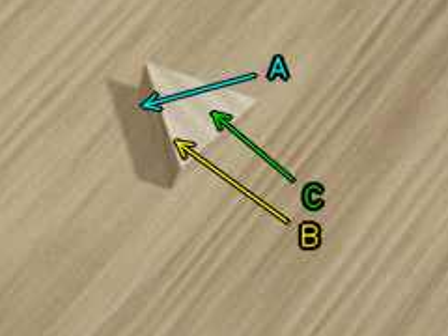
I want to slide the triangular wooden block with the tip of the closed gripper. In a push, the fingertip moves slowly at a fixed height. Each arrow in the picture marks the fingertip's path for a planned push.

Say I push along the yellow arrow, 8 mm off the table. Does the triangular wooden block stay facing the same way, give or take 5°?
No
